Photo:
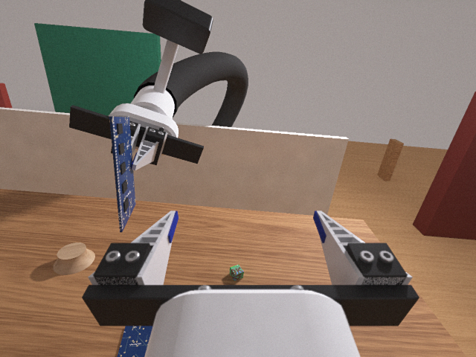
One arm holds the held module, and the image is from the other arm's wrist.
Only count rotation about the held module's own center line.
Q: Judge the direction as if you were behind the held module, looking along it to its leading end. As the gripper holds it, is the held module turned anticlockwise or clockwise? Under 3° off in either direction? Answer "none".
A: clockwise
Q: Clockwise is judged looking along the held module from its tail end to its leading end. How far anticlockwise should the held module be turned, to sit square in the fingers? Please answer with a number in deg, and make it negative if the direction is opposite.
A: 17
